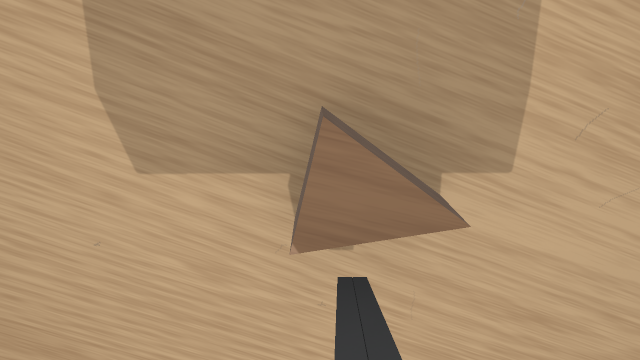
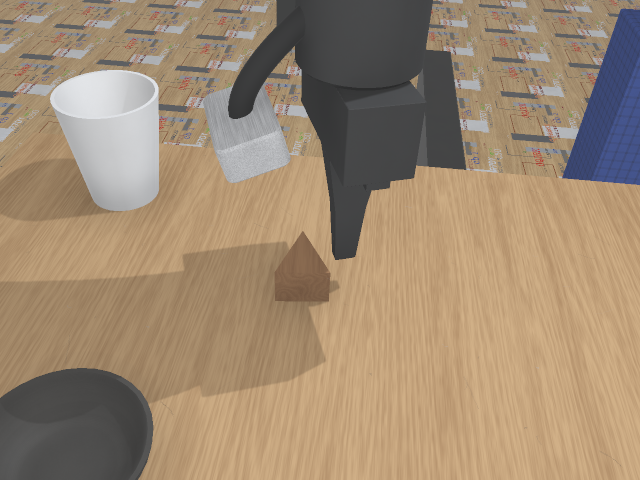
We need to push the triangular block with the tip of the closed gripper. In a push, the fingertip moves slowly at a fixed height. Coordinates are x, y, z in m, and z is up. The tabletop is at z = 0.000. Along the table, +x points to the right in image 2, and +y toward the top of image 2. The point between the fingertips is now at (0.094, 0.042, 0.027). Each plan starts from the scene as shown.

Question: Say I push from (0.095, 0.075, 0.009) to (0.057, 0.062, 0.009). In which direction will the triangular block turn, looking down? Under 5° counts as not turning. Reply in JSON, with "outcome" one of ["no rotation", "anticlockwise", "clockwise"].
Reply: {"outcome": "anticlockwise"}

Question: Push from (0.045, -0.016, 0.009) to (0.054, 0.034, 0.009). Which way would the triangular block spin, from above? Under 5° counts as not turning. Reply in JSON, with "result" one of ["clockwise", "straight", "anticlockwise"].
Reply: {"result": "clockwise"}

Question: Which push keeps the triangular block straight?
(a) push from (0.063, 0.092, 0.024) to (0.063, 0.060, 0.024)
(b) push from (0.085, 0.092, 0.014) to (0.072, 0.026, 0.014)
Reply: (a)

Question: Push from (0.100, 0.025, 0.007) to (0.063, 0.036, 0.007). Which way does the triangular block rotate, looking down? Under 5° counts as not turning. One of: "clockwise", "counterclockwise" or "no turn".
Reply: clockwise

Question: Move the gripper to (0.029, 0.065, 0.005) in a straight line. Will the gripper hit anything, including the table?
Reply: Yes.

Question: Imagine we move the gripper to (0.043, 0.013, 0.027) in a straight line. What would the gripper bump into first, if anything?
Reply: The triangular block

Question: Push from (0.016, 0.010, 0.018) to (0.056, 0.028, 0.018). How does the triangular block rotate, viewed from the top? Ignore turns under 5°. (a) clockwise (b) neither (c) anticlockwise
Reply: c

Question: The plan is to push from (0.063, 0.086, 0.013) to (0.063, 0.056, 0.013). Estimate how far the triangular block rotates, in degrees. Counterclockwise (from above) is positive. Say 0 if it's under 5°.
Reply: 0

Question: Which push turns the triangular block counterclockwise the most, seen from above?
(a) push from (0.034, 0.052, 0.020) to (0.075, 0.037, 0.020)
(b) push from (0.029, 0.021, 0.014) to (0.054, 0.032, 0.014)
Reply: (b)
